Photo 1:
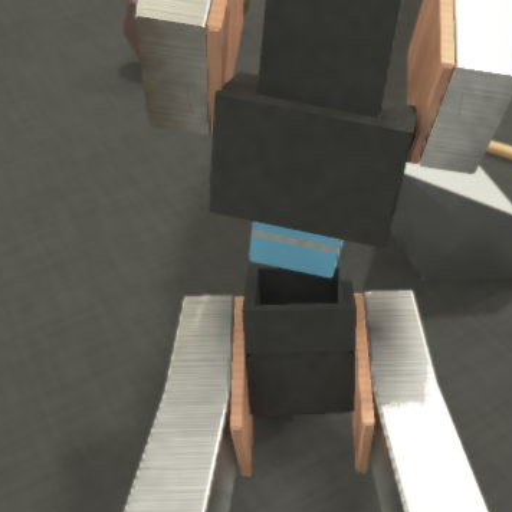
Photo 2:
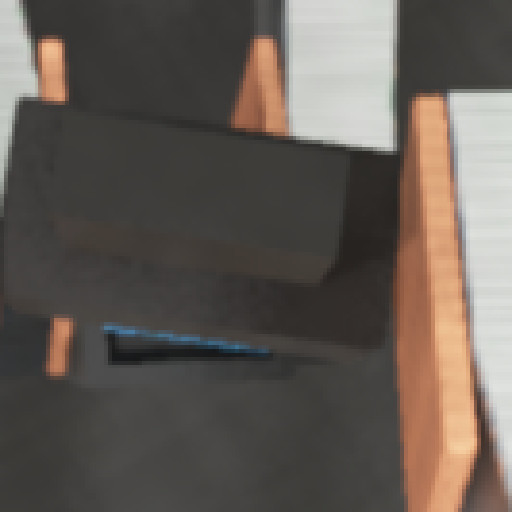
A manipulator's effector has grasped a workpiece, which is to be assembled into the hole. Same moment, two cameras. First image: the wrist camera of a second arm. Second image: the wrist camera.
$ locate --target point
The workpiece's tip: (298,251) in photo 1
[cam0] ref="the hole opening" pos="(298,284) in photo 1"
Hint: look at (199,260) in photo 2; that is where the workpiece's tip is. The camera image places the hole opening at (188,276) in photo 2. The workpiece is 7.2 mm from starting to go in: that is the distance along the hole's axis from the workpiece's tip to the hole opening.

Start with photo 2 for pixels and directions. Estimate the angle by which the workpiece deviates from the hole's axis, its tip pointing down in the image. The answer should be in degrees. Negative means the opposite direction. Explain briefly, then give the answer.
Tip at (199,260)
30 mm back along its center line: (199,217)
If it were straight, that would be at (262,250)
The difference has a component of 32.7 px up in the image
At about 13.47 px/mm, that's 32.7 / 13.47 = 2.4 mm
Its tail end leans asin(2.4 / 30) = 5° that way, so its tip points down in the image
Answer: +5
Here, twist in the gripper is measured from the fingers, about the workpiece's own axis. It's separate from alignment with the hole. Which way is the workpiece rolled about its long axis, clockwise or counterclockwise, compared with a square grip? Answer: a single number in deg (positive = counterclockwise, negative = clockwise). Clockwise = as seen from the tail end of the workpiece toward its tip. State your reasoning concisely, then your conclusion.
Across its tip, its midline runs from (122,249) to (275,272)
Square in the fingers, that would run from (121,260) to (276,260)
So it's rolled about 9° clockwise
Answer: -9
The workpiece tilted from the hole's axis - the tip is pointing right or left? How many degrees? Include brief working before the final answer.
Tip at (199,260)
30 mm back along its center line: (199,217)
If it were straight, that would be at (262,250)
The difference has a component of 62.2 px left
At about 13.17 px/mm, that's 62.2 / 13.17 = 4.7 mm
Its tail end leans asin(4.7 / 30) = 9° that way, so its tip points right
Answer: right, 9 degrees
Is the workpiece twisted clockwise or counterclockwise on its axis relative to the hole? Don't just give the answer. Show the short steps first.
Across its tip, its midline runs from (122,249) to (275,272)
Matched to the hole, that would run from (122,264) to (276,257)
So it's rolled about 11° clockwise
Answer: clockwise
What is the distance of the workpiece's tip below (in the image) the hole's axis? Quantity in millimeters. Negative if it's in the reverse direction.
-1.3
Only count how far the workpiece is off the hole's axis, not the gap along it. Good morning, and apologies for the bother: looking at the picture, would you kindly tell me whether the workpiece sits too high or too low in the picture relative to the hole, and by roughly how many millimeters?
Too high, by 1.3 mm
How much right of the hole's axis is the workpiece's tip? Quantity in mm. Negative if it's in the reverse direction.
-0.1
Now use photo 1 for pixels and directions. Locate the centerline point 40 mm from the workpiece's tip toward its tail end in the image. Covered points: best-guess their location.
(333,11)
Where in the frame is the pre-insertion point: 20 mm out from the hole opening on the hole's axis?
(295,180)
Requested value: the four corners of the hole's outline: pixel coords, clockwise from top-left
(257,268), (338,266), (344,303), (254,305)
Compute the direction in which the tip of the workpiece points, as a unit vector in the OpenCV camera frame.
[-0.14, 0.81, 0.57]
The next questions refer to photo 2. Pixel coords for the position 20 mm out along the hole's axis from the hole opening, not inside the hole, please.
(224,272)
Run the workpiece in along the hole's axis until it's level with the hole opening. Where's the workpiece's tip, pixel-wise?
(187,262)
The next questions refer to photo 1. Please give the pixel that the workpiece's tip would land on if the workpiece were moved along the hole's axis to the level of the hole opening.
(299,287)
